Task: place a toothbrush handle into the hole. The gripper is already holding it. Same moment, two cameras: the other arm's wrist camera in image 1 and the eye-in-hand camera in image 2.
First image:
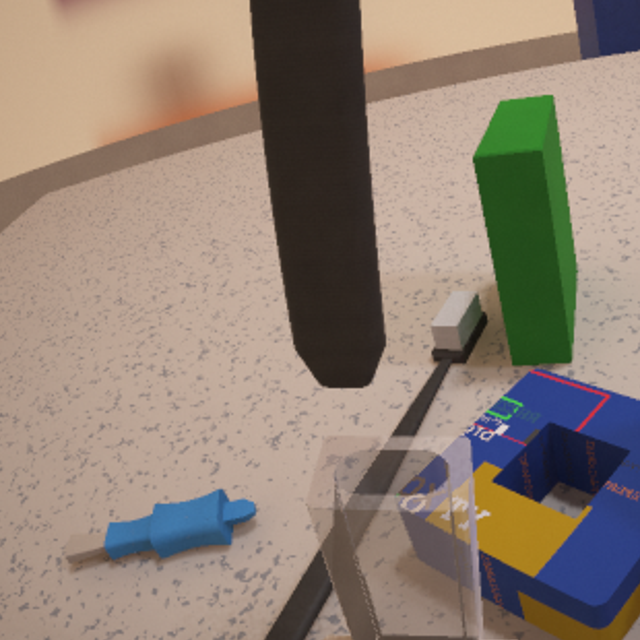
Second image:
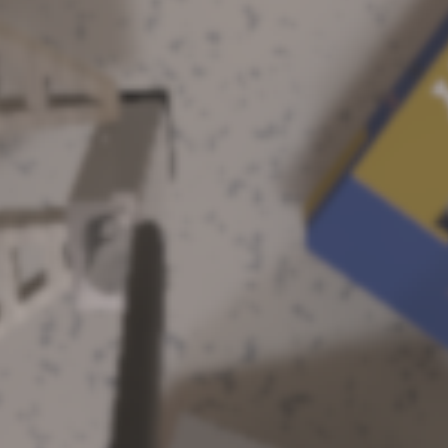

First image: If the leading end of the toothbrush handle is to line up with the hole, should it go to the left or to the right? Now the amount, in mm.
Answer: 2.6 mm right

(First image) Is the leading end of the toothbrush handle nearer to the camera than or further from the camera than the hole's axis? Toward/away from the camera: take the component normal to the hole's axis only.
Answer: Further

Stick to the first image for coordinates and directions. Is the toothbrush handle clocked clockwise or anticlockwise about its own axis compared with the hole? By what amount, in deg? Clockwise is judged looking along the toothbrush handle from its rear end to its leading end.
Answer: 1° anticlockwise

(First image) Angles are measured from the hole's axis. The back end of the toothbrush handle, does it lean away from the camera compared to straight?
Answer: Yes

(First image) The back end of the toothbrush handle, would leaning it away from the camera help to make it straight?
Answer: No

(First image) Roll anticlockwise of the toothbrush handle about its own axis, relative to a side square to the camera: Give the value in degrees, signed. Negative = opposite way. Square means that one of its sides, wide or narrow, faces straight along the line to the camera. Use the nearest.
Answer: -15

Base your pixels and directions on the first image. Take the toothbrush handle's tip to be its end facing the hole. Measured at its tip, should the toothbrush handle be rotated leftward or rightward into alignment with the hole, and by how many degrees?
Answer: Rightward, 2°

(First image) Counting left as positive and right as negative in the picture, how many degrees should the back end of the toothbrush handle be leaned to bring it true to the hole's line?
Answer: 2°
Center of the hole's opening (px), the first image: (390, 471)
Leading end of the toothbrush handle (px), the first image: (345, 380)
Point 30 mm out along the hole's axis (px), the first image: (344, 143)
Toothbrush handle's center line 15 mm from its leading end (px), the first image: (324, 229)
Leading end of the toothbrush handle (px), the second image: (150, 239)
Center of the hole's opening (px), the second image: (107, 255)
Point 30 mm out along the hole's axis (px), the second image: (74, 380)
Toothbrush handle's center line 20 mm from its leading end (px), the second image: (144, 322)
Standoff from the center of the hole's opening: 5.6 mm
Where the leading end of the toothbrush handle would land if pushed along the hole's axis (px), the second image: (155, 220)
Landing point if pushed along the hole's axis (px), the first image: (354, 426)
